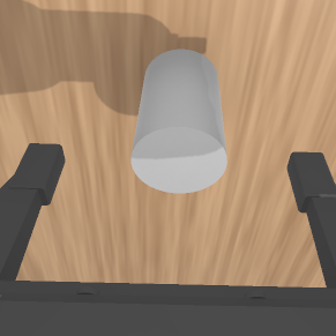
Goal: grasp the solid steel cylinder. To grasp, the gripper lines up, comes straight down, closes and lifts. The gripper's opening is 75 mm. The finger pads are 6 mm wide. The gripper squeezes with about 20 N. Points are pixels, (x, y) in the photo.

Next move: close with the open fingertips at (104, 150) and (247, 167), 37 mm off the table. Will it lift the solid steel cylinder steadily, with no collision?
No
